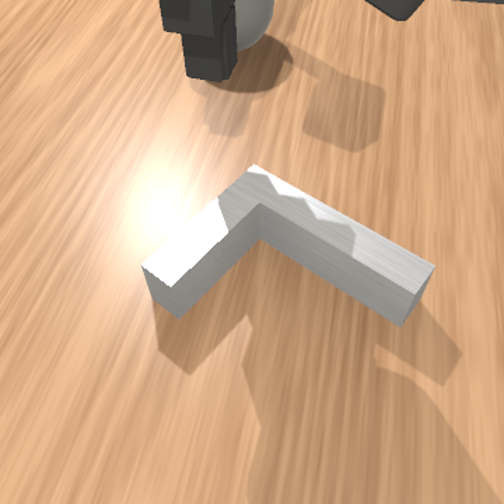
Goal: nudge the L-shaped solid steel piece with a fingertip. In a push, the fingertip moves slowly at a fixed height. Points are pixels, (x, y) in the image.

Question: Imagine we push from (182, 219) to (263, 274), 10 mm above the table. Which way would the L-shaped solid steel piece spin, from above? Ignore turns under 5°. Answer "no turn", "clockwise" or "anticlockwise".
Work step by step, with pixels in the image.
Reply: In the image, it goes mostly right.
The center of mass is at (278, 244). Projected to the push's height, it's at (278, 250).
The push's line passes below the center of mass.
Pushing right, below the center of mass, turns it counterclockwise.
Answer: anticlockwise
